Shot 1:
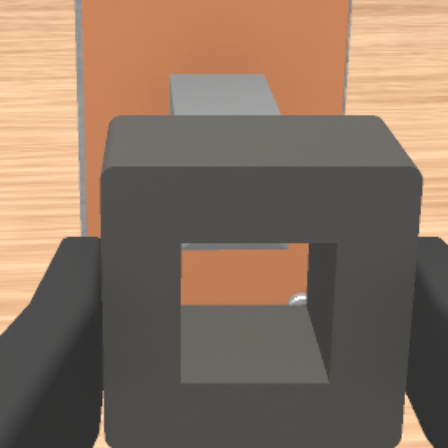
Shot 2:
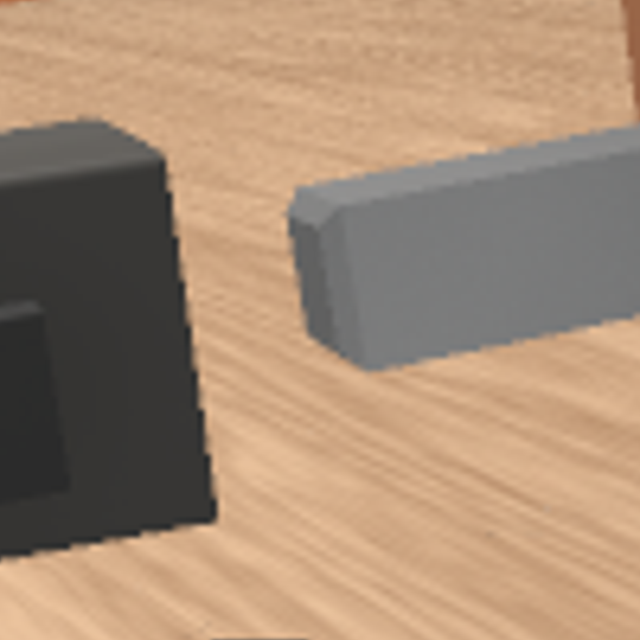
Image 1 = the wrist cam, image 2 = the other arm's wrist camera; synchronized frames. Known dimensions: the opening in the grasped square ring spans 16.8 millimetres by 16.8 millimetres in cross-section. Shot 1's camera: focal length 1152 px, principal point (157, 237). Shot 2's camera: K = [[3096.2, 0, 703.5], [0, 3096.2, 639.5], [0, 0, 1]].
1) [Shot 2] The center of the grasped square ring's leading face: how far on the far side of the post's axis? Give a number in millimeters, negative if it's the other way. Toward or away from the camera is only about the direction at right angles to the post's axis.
+0.3
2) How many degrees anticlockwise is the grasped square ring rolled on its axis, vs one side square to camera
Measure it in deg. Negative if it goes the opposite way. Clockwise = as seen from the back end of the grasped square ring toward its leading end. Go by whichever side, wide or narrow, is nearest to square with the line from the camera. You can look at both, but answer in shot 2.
-10
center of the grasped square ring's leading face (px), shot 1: (243, 244)
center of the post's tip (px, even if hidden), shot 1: (235, 202)
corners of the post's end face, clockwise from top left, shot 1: (193, 162), (280, 161), (276, 242), (192, 242)
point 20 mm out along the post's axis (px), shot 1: (249, 259)
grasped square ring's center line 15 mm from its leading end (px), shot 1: (252, 290)
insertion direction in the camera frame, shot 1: [-0.02, -0.38, 0.93]
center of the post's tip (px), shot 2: (311, 282)
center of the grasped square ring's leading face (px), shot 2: (157, 313)
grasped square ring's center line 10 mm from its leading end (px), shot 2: (51, 329)
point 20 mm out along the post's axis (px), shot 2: (106, 323)
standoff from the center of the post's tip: 15.1 mm
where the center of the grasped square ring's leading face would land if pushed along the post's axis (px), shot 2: (311, 282)
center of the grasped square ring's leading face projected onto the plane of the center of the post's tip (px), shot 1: (233, 203)
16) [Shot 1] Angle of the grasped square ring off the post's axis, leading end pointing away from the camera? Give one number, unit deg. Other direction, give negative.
+2
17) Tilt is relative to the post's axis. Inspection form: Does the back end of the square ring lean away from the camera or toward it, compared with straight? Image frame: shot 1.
The back end leans 2° toward the camera.
